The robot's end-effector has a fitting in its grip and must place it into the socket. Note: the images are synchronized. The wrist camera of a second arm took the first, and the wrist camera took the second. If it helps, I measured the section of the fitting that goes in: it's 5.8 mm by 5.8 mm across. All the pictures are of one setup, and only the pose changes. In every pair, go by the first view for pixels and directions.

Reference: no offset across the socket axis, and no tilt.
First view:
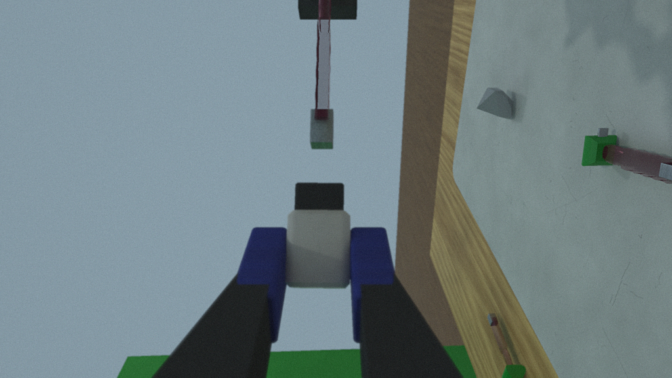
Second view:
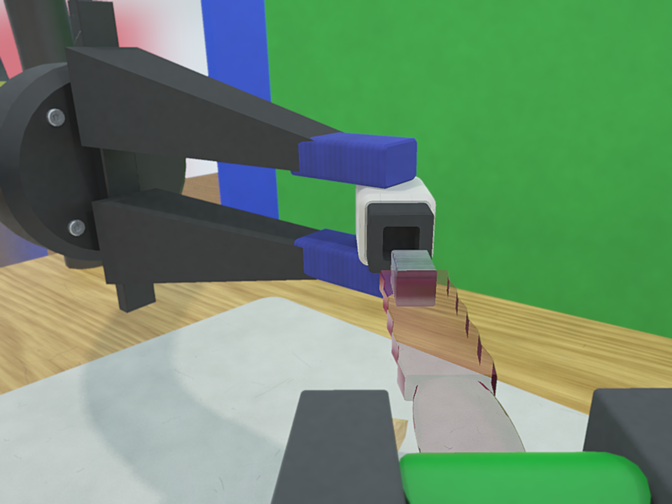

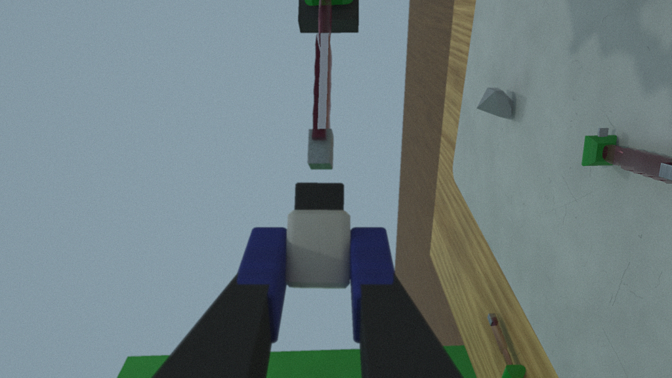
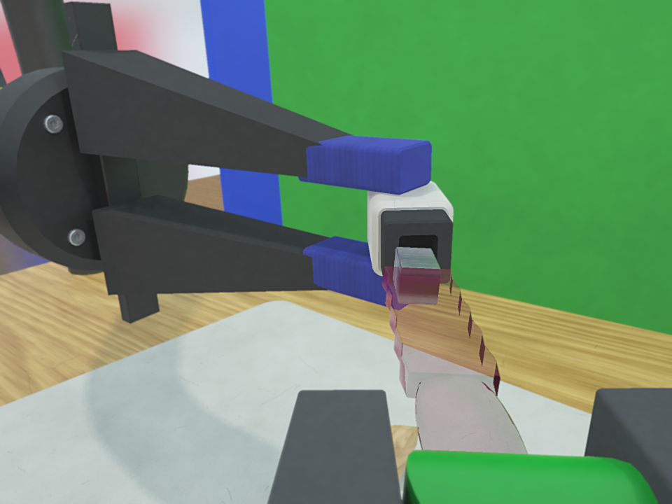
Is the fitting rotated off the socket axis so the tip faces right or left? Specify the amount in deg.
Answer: left, 1°

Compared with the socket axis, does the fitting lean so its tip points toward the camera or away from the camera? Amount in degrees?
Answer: 0°

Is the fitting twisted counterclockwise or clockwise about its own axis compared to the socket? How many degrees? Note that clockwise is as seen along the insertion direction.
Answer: clockwise, 4°

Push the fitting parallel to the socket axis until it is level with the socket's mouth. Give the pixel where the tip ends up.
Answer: [319, 186]

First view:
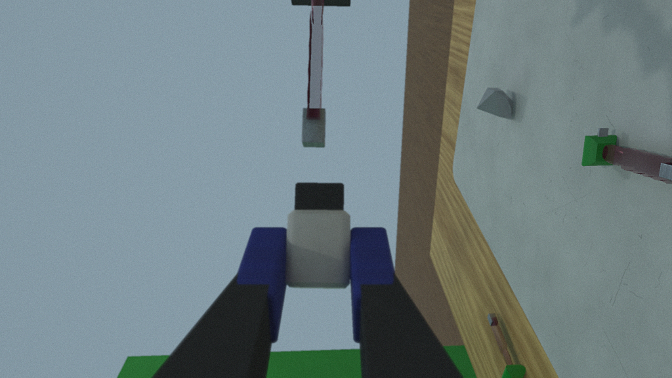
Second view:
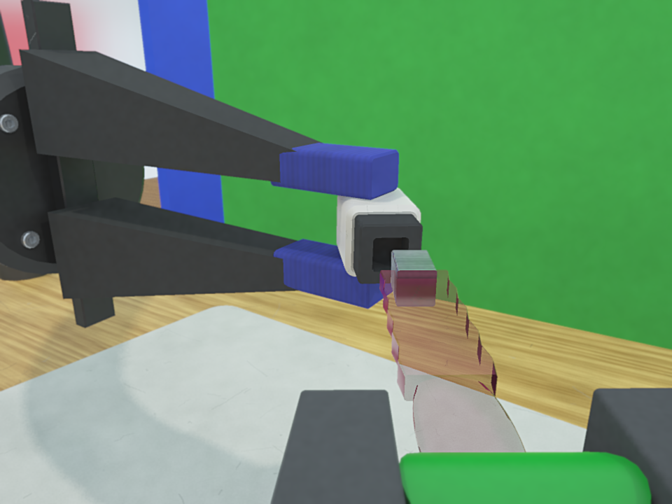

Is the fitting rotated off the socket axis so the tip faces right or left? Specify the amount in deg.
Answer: 0°

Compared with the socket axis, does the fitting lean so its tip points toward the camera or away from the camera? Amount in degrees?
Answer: away, 6°

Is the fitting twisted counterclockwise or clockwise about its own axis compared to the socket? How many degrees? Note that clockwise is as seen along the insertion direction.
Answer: counterclockwise, 1°

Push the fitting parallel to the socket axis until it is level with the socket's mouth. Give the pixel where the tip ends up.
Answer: [312, 188]

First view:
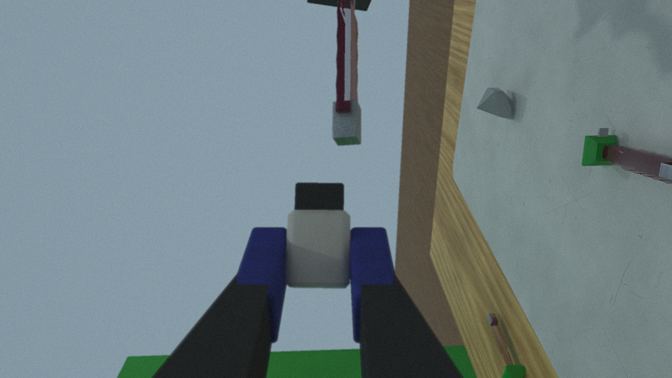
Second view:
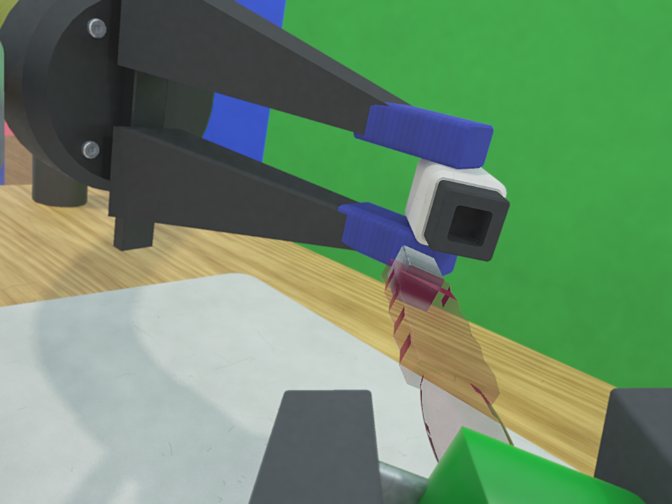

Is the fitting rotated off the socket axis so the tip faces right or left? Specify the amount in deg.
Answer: 0°

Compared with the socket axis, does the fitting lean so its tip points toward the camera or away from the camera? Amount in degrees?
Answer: 0°

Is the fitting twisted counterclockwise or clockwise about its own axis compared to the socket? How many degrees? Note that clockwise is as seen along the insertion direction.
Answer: clockwise, 12°

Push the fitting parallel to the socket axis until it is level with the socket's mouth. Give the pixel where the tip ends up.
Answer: [346, 177]

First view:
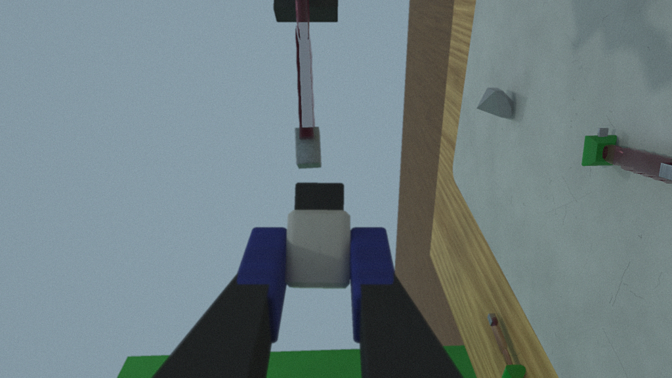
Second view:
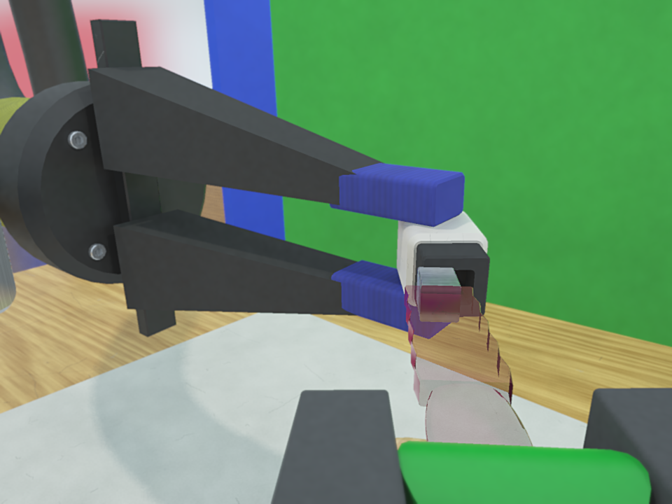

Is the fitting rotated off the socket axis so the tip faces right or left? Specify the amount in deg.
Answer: right, 4°

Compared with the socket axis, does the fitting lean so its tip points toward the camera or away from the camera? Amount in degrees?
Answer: away, 4°

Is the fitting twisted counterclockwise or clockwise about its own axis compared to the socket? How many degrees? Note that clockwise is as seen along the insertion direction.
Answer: 0°

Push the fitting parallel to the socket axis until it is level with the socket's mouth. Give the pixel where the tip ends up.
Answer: [308, 183]

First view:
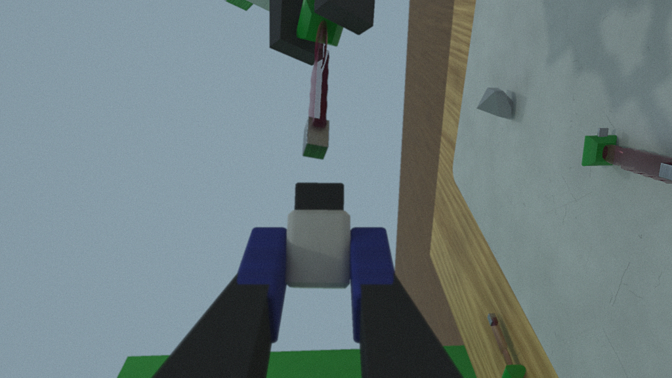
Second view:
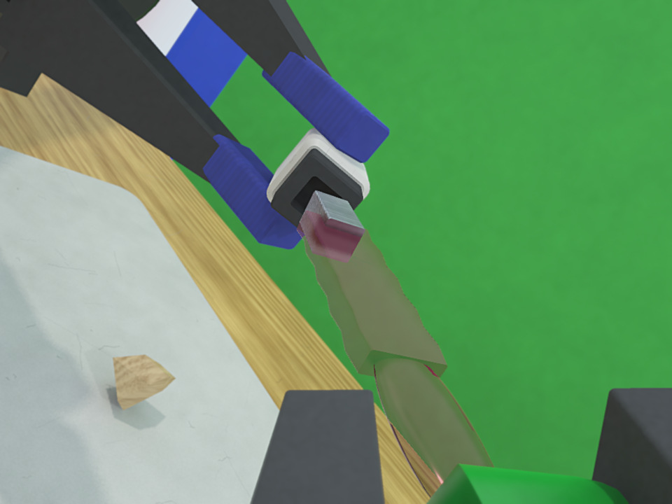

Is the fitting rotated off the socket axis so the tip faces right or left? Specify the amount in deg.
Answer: left, 1°

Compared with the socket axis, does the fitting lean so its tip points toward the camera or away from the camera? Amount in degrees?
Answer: toward, 19°

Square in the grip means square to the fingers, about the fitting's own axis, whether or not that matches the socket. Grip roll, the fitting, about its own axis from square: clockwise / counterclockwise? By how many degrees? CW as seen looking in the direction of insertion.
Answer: clockwise, 27°

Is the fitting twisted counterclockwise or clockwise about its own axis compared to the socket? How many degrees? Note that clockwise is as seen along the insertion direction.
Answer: counterclockwise, 15°

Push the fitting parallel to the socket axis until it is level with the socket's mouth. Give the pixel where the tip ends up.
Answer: [314, 188]
